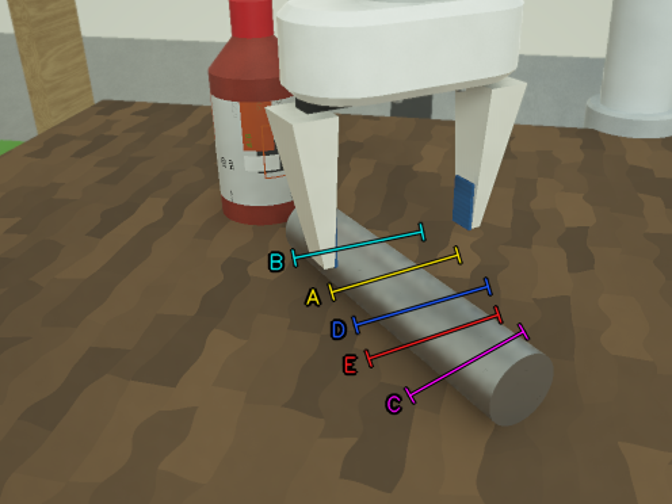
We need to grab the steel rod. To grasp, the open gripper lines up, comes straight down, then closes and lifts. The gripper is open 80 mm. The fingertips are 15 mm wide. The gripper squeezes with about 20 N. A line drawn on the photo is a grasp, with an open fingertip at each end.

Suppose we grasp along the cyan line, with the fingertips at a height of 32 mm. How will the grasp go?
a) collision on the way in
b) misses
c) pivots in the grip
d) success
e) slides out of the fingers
e
